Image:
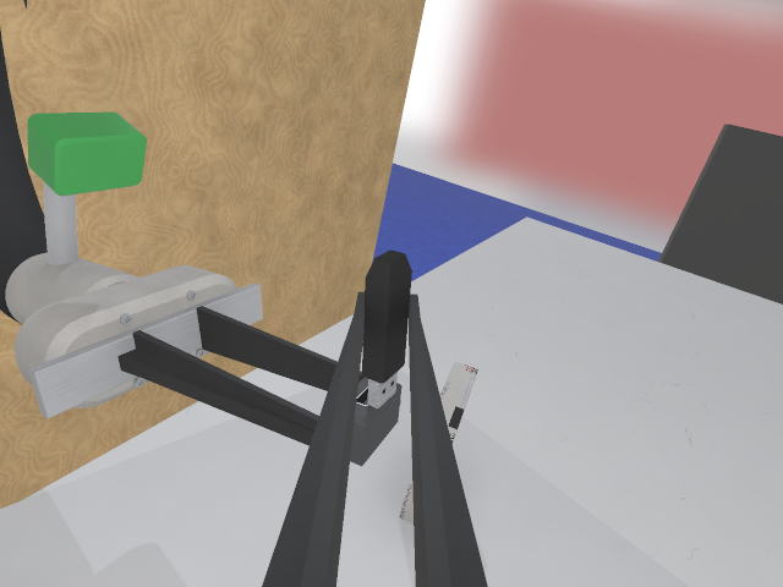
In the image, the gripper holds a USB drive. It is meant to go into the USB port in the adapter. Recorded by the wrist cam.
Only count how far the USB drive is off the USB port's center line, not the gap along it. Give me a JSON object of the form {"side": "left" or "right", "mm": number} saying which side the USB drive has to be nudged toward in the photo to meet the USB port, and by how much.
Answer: {"side": "left", "mm": 4.6}

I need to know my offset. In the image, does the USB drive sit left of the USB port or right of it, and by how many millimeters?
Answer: Right of it, 4.6 mm

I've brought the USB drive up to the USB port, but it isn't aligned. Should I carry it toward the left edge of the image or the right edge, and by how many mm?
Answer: The left edge, 4.6 mm

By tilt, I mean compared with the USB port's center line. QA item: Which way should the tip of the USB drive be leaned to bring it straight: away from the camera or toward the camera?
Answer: The tip should be leaned 2° toward the camera.

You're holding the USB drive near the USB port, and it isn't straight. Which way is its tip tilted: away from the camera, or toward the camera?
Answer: away

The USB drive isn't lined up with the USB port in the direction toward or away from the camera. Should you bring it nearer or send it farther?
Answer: Farther

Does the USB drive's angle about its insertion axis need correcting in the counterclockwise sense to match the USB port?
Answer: Yes.

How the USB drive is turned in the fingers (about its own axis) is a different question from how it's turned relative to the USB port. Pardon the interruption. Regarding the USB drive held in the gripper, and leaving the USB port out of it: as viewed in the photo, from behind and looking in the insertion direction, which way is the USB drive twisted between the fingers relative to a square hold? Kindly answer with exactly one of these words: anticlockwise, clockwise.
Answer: clockwise

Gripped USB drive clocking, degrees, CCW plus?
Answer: -31°
